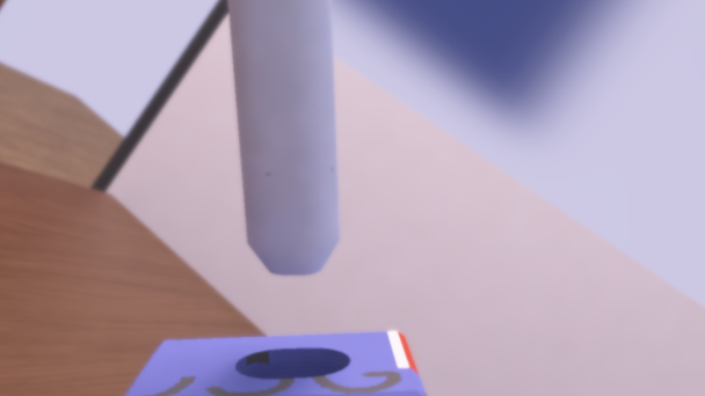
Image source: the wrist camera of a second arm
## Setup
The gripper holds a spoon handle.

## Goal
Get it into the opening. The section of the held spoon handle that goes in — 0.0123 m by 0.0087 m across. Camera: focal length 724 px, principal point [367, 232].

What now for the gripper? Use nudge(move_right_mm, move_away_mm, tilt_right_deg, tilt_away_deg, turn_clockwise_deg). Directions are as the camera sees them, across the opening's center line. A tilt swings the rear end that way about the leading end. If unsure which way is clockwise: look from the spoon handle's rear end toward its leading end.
nudge(-0.8, -4.8, 1, 9, -8)

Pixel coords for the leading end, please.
[295, 268]

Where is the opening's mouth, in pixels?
[293, 362]

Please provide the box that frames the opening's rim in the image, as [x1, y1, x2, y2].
[235, 347, 350, 379]

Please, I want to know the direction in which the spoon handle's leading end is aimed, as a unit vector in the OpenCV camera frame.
[0.02, 0.95, 0.32]

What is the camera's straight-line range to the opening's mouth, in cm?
9.6 cm

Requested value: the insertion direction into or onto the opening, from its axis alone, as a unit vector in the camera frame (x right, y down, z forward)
[0.02, 0.99, 0.17]

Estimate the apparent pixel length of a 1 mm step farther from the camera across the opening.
2.6

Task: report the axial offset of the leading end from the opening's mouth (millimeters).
11.5 mm

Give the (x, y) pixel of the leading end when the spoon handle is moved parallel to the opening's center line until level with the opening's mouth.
[298, 350]

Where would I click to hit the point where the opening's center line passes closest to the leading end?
[289, 276]
